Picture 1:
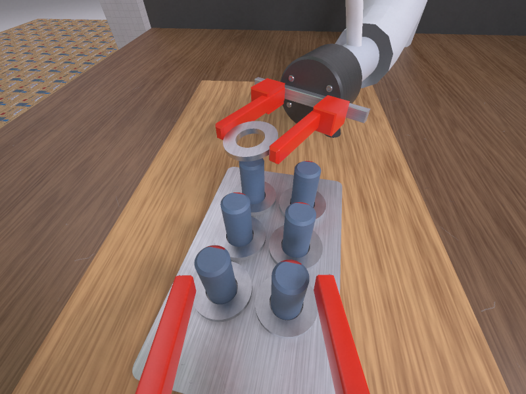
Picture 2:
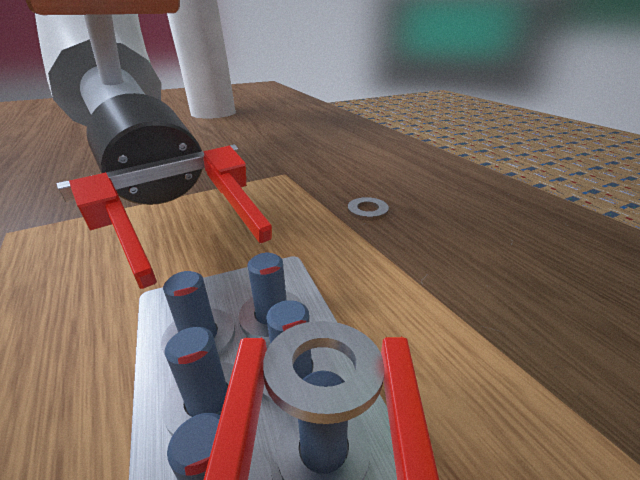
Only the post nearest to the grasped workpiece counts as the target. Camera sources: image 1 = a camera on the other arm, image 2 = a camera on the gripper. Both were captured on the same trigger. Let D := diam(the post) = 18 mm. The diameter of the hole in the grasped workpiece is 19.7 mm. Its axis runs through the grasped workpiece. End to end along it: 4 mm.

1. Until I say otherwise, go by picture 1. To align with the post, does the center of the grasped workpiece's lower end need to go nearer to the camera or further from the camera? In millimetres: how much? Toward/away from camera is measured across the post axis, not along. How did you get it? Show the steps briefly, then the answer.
Picture 1: leading end at (251, 142), post at (251, 160)
Picture 2: leading end at (323, 370), post at (322, 390)
Let g be the gap along the axis, d the offset away from picture 1's camera, and s the offset to the right in picture 1
s ≈ 0.6 mm
In picture 1 it looks 11.4 mm out along the axis: 0.78 g + 0.62 d = 11.4
In picture 2 it looks 5.8 mm out along the axis: 0.55 g - 0.67 d - 0.5 s = 5.8
Solving: g = 13.2 mm, d = 1.8 mm
So: Nearer, 1.8 mm
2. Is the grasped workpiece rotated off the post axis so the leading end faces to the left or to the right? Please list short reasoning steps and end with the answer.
Leading end at (251, 142)
10 mm back along its center line: (248, 130)
If it were straight, that would be at (250, 129)
The difference has a component of 2.1 px to the left
At about 1.57 px/mm, that's 2.1 / 1.57 = 1.3 mm
Its back end leans asin(1.3 / 10) = 7° that way, so its leading end points to the right
So: Right
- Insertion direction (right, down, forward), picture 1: [0.02, 0.66, 0.75]
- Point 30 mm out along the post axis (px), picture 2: (320, 327)
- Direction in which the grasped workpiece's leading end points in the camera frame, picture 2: [-0.07, 0.90, 0.43]
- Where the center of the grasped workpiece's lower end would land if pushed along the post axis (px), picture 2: (324, 395)
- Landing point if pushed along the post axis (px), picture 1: (252, 158)
